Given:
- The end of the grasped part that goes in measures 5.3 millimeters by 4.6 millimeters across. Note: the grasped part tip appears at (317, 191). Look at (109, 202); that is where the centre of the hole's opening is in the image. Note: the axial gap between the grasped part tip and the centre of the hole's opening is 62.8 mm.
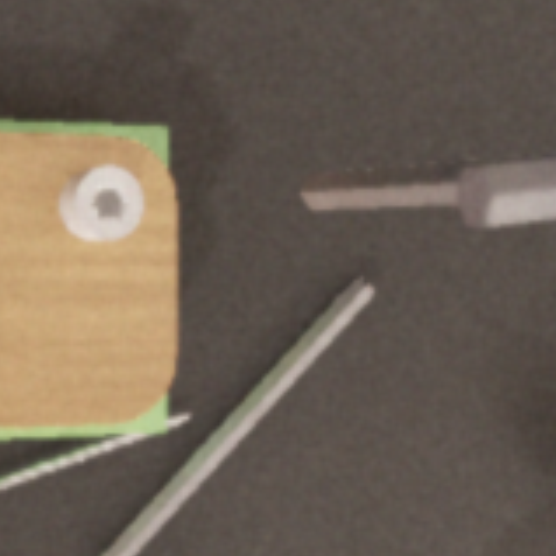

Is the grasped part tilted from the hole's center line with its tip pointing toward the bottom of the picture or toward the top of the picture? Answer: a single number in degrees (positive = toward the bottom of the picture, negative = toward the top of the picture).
0
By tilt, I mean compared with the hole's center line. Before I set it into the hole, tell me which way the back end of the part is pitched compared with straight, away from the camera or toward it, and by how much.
Toward the camera by 2°
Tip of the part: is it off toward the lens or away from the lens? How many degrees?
Away from the lens, 2°
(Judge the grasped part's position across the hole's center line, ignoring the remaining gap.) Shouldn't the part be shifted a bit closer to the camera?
Yes
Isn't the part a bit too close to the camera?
No
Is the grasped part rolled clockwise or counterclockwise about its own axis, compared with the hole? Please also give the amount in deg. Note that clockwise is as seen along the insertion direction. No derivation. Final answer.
counterclockwise, 7°
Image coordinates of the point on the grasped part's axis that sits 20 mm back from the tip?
(396, 186)
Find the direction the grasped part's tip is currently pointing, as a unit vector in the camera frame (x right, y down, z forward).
[-0.33, -0.02, 0.94]
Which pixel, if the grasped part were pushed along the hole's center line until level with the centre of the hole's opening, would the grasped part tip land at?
(128, 206)
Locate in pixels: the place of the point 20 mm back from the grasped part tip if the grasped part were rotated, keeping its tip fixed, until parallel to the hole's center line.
(401, 184)
